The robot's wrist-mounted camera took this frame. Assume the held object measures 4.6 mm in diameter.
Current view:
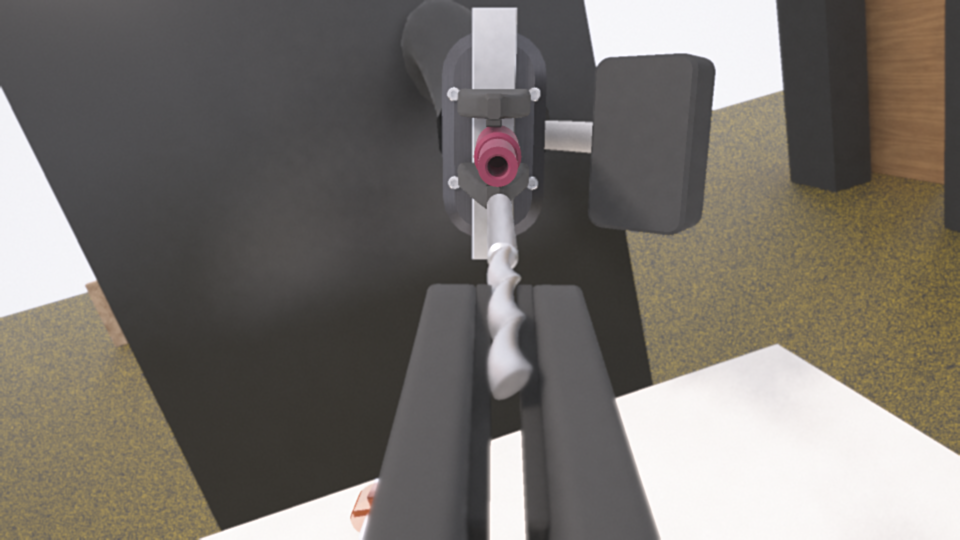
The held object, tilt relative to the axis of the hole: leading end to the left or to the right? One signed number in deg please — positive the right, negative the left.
-1

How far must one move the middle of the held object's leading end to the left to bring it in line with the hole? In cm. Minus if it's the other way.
0.0

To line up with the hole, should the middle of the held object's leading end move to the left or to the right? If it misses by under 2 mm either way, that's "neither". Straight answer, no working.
neither

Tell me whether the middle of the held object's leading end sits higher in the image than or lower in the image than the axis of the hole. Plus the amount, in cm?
lower, 0.3 cm

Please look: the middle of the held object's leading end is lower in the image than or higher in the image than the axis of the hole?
lower

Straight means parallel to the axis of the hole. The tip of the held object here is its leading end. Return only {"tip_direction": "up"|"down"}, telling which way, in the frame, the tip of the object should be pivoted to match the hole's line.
{"tip_direction": "down"}

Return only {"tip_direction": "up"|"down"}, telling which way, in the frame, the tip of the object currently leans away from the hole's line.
{"tip_direction": "up"}
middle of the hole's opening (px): (497, 166)
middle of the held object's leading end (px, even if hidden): (499, 205)
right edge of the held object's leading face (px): (508, 205)
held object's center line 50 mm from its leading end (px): (507, 332)
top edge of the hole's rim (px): (497, 156)
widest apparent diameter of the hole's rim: 21 px
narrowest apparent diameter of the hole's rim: 21 px
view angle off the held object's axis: 17°
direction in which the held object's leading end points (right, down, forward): [0.01, -0.39, 0.92]

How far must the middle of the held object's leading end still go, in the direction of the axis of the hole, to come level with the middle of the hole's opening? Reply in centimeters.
Hard to tell when looking along the axis: about 2.3 to 3.9 cm. A side view would settle it.
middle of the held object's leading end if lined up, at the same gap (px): (498, 189)
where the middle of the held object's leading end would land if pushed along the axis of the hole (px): (498, 179)
